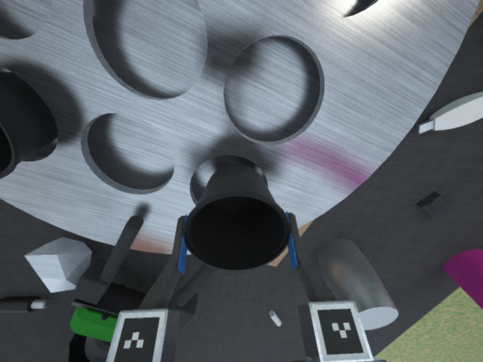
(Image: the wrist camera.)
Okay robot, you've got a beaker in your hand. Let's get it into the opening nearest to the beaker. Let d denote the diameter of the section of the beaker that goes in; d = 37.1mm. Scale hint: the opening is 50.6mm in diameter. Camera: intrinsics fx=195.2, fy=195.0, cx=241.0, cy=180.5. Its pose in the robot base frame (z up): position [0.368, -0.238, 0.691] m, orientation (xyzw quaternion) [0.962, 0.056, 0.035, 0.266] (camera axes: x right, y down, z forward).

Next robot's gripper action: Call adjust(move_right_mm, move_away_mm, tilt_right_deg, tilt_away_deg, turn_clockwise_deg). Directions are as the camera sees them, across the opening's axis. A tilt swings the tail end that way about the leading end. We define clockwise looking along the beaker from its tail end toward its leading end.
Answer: adjust(-4.5, 1.8, 0, 0, 0)
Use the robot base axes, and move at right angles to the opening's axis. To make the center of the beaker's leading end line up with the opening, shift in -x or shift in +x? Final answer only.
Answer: -x
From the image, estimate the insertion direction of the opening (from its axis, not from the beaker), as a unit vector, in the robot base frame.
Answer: [0.00, 0.00, -1.00]
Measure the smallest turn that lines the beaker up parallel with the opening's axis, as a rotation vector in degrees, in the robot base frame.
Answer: [0, 0, 0]
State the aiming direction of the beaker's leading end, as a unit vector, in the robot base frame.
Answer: [0.00, 0.00, -1.00]
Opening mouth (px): [229, 191]
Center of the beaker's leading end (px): [236, 190]
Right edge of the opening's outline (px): [267, 191]
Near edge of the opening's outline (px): [228, 155]
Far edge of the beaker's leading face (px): [236, 213]
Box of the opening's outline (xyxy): [189, 155, 268, 220]
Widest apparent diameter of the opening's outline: 78 px
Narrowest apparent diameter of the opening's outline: 65 px
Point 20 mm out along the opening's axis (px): [228, 211]
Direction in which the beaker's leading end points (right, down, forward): [-0.04, -0.51, 0.86]
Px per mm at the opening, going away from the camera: 1.3
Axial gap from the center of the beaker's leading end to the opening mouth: 2 mm
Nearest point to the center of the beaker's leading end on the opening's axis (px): [229, 193]
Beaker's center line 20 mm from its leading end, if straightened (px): [236, 211]
